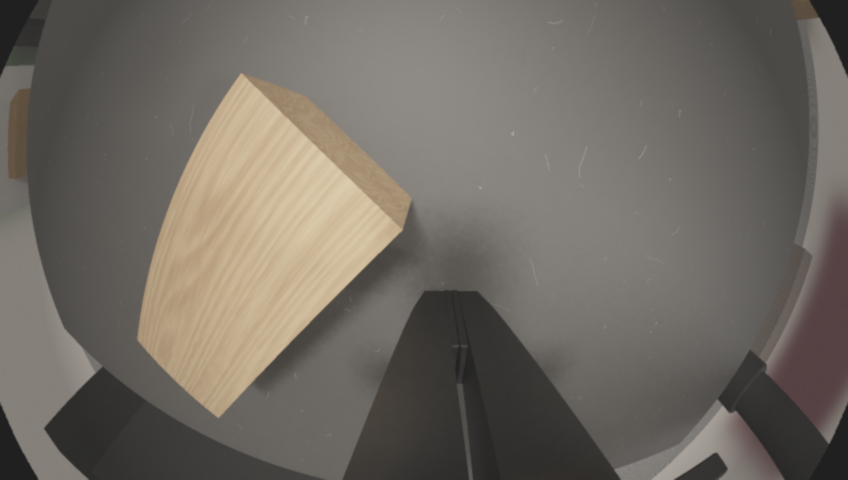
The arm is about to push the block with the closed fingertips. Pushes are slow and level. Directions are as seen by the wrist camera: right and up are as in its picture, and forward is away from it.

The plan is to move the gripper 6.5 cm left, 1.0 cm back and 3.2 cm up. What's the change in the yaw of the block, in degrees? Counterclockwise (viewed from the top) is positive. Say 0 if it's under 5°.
32

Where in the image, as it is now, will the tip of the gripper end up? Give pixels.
(272, 221)

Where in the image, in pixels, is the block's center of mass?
(235, 283)

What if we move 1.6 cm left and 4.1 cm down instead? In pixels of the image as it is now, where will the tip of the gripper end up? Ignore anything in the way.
(408, 400)

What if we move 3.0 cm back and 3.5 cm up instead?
(460, 201)

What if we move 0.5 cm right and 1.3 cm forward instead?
(458, 300)
